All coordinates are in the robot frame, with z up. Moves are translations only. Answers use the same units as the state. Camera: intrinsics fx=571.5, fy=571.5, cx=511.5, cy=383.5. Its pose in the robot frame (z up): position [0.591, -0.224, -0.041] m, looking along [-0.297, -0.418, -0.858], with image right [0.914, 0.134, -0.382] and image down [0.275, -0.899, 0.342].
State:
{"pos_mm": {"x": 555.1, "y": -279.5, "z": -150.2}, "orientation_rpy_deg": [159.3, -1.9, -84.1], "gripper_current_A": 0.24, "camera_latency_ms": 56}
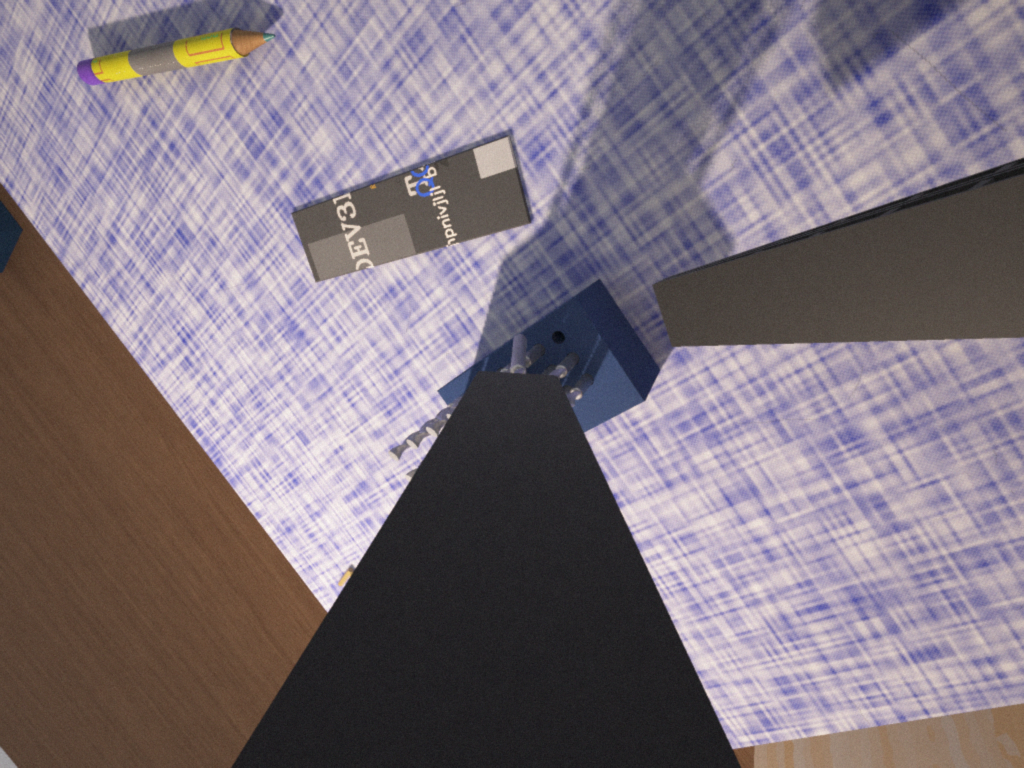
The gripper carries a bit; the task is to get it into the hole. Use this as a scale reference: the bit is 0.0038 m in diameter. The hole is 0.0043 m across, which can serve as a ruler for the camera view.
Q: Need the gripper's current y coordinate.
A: -279.5 mm
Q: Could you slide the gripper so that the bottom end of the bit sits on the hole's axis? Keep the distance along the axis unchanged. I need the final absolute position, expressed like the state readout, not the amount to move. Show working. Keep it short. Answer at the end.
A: Now at {"x": 555.1, "y": -279.5, "z": -150.2}
Move by {"x": 7.2, "y": -1.7, "z": 0.0}
x: 555.1 + 7.2 = 562.3
y: -279.5 - 1.7 = -281.2
z: -150.2 + 0.0 = -150.2
So: {"x": 562.3, "y": -281.2, "z": -150.2}
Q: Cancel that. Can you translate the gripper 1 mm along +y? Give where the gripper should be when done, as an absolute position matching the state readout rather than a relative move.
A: {"x": 555.1, "y": -278.5, "z": -150.2}
